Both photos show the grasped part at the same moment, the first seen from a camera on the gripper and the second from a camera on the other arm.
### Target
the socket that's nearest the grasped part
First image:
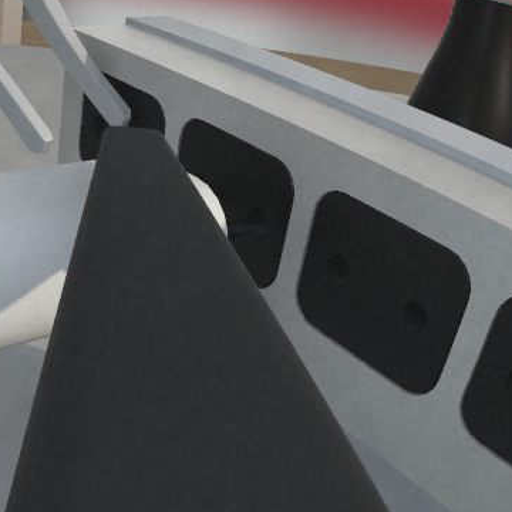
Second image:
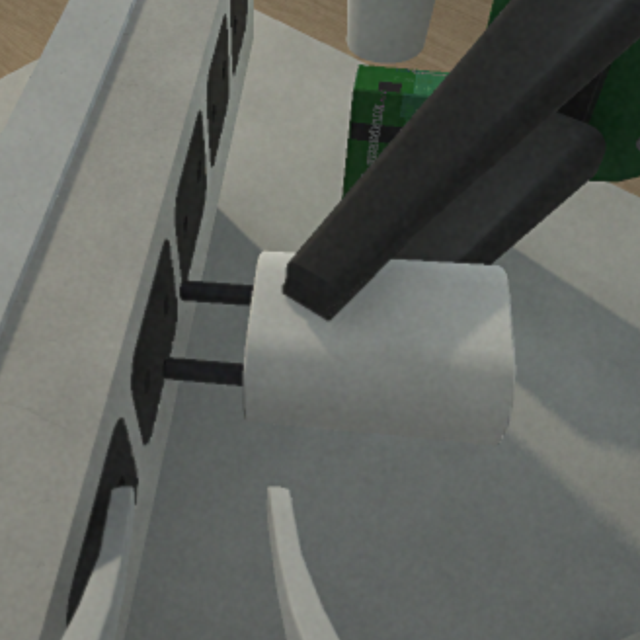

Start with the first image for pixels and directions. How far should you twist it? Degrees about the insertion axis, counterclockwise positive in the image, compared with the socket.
-4
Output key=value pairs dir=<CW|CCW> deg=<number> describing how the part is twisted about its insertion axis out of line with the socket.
dir=CCW deg=4
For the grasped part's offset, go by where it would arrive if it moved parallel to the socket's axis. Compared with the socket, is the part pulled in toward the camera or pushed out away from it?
Pulled in
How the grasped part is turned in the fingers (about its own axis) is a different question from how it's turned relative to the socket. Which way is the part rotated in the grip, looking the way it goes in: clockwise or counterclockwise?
counterclockwise
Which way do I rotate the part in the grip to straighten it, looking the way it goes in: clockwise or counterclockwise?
clockwise
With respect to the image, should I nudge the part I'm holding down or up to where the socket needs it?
up
